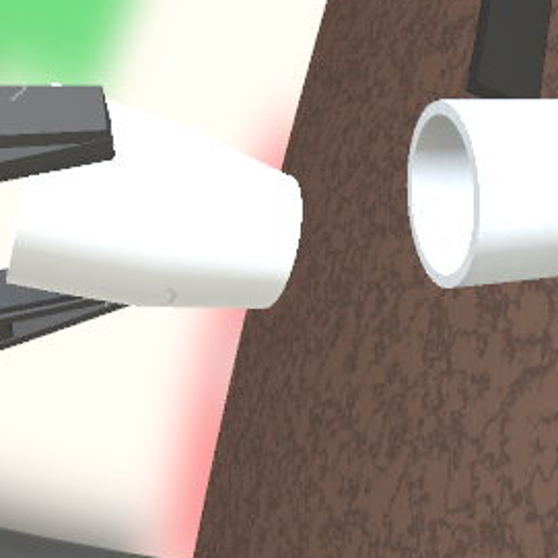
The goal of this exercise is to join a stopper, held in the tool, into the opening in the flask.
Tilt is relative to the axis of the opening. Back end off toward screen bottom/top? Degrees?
Toward screen top, 14°
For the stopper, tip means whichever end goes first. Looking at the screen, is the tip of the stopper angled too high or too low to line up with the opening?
Too low
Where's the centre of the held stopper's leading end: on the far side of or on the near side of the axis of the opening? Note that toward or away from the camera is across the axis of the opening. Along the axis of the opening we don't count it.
Near side
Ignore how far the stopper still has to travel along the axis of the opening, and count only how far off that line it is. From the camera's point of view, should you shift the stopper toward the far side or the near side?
The far side
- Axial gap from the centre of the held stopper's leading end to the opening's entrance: 20 mm
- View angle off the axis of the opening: 68°
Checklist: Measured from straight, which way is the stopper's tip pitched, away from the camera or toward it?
The tip is pitched 8° away from the camera.
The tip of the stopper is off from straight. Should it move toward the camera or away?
toward
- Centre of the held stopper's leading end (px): (275, 241)
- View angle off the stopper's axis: 72°
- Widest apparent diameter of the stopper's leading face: 134 px
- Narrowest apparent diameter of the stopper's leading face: 42 px
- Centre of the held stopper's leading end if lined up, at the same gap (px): (264, 201)
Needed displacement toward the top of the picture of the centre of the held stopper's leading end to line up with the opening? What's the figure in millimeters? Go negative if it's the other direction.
+4
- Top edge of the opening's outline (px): (435, 114)
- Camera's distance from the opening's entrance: 9.4 cm
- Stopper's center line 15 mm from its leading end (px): (132, 208)
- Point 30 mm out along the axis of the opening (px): (177, 204)
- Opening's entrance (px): (439, 194)
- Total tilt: 16°
